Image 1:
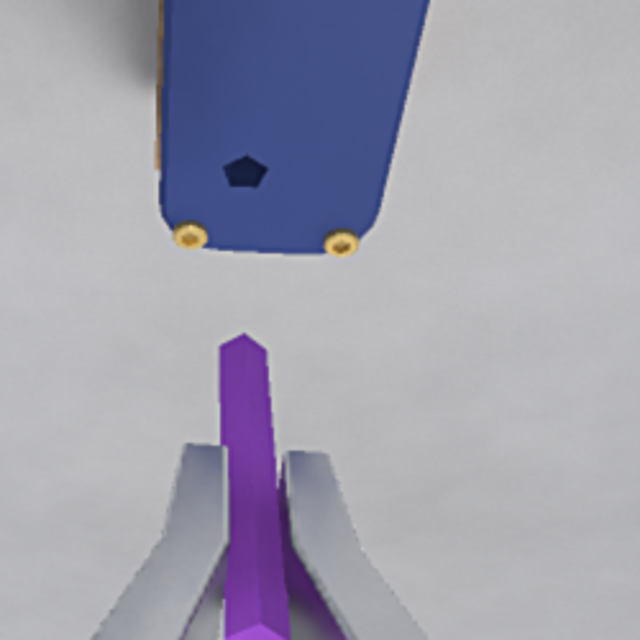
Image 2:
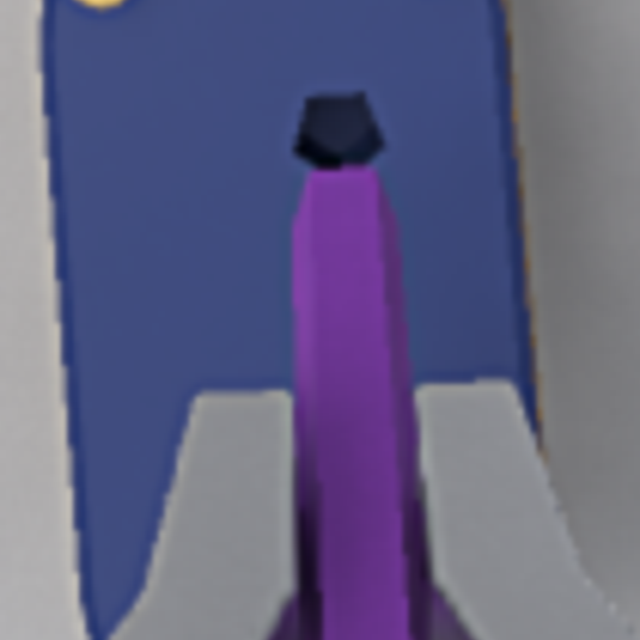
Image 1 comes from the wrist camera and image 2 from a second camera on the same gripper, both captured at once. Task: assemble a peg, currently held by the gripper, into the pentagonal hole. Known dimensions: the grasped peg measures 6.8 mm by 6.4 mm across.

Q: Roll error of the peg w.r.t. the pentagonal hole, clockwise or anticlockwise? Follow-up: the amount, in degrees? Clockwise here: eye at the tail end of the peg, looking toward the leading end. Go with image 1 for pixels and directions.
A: 1.6° clockwise
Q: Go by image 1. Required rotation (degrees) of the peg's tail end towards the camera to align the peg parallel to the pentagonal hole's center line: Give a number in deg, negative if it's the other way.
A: -20.0
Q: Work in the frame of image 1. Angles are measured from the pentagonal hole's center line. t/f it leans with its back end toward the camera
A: true
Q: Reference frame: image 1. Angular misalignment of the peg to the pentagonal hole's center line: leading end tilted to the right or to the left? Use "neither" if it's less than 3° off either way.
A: neither
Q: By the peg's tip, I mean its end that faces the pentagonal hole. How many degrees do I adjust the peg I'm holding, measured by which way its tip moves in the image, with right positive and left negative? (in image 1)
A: 2.1°
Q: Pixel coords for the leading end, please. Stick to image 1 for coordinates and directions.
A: x=241, y=354
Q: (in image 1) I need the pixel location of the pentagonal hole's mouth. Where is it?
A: x=245, y=172
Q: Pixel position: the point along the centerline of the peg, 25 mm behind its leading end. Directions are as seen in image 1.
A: x=247, y=462
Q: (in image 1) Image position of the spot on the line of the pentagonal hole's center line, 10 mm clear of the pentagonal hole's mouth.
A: x=244, y=218
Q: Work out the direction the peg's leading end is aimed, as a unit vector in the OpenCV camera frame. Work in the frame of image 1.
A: [0.05, -0.55, 0.83]
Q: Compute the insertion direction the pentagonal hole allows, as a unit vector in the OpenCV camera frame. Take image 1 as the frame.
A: [0.07, -0.81, 0.59]
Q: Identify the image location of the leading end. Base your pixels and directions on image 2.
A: x=344, y=209
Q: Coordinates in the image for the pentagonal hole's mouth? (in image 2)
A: x=338, y=134
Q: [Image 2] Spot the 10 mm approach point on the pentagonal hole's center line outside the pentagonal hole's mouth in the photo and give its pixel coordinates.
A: x=339, y=152
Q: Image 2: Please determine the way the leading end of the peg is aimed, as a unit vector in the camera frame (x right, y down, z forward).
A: [0.01, -0.30, 0.95]
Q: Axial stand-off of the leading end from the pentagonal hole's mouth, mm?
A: 36.3 mm
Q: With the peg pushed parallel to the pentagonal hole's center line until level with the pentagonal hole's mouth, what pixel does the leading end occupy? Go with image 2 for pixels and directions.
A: x=338, y=135
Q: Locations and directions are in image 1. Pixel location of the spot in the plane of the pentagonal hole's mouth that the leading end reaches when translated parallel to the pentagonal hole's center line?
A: x=245, y=172
